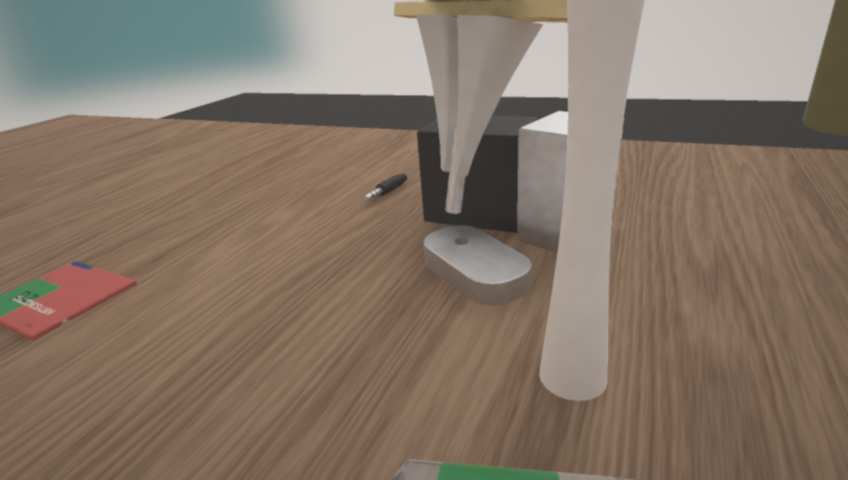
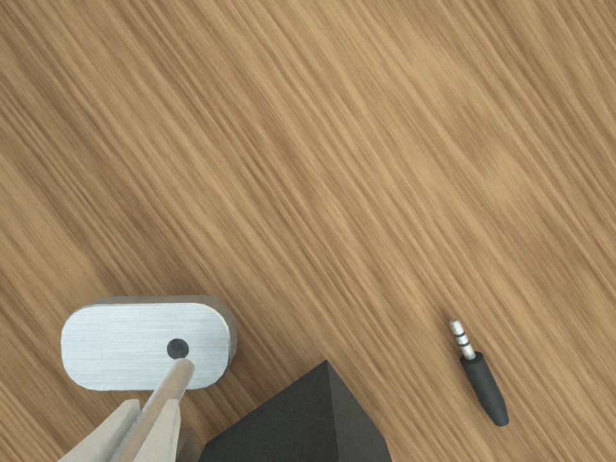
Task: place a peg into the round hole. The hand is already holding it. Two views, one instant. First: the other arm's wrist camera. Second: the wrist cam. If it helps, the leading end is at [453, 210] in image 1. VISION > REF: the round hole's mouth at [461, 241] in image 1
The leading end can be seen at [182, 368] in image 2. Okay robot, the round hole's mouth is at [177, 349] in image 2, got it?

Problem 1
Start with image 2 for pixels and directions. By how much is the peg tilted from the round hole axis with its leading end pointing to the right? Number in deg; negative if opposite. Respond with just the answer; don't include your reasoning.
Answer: +1
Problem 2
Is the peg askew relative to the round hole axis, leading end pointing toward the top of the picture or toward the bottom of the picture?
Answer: up
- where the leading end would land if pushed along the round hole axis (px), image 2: [197, 350]
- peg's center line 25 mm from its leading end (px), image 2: [138, 445]
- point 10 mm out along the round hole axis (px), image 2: [164, 363]
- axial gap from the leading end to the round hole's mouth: 12 mm
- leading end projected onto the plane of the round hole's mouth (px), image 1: [454, 236]
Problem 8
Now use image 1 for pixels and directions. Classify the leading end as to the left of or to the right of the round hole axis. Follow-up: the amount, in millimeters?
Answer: left, 3 mm
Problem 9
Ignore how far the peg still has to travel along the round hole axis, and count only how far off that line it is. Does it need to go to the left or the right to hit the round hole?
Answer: right
